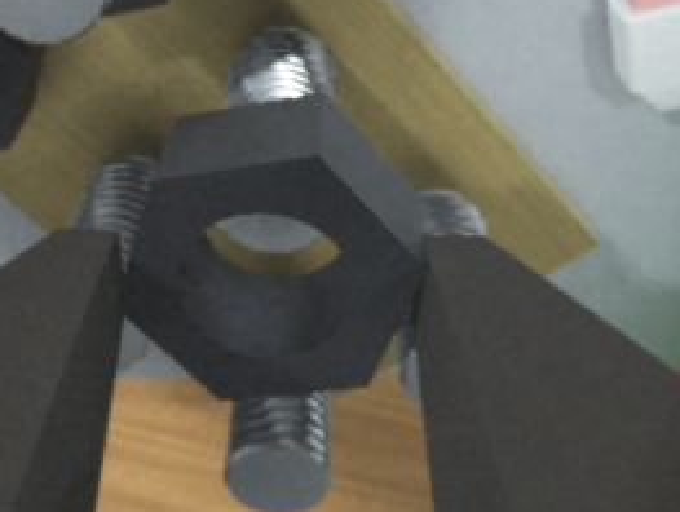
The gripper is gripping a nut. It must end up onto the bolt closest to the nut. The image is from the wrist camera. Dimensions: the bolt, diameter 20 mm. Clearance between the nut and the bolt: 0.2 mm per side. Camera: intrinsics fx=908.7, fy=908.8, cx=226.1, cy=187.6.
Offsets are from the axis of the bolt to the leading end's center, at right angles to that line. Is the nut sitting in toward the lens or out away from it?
in
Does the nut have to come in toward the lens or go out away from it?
out
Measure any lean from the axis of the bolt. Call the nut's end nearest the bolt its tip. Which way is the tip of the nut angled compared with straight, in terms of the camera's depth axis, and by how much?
Away from the camera, 2.7°
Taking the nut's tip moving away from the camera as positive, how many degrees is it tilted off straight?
2.7°
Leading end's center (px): (276, 213)
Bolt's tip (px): (273, 201)
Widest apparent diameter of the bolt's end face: 124 px
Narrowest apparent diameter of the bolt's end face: 104 px
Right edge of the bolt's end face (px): (336, 205)
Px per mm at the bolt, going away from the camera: 5.8
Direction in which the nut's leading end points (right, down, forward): [0.13, -0.49, 0.86]
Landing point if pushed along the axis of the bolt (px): (279, 168)
